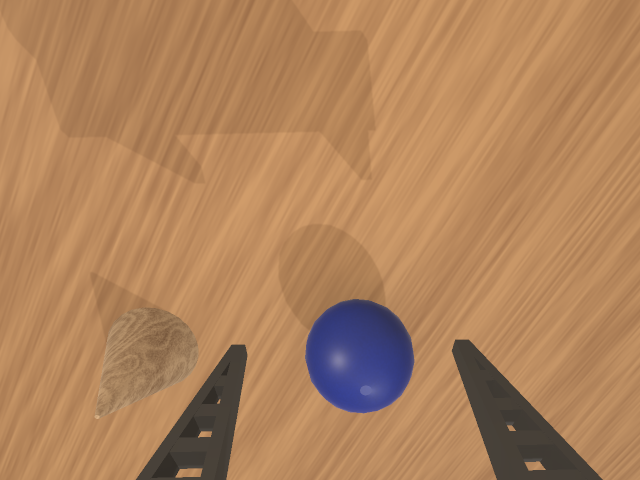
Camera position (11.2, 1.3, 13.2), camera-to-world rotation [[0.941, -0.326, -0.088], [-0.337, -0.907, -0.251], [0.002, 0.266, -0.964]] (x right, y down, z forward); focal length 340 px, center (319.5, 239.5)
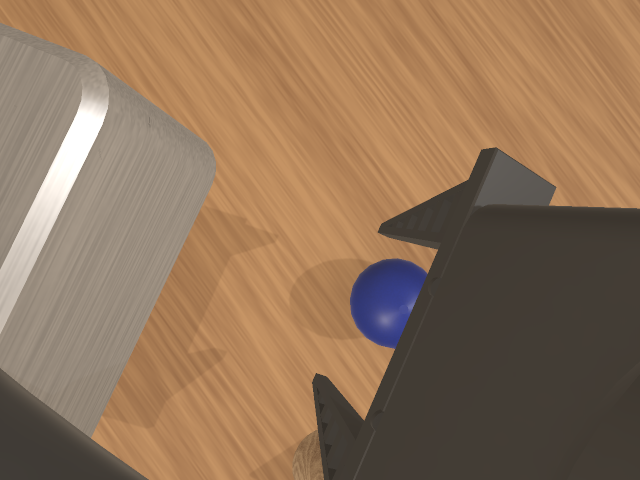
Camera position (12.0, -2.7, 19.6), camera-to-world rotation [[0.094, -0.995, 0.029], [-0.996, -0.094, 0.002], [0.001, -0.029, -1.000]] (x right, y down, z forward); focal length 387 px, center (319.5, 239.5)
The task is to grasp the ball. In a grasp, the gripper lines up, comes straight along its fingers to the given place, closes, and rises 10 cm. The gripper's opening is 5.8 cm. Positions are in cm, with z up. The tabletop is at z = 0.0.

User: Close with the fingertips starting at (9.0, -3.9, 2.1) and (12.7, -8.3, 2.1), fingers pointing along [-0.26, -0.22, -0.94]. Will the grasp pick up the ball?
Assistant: Yes.
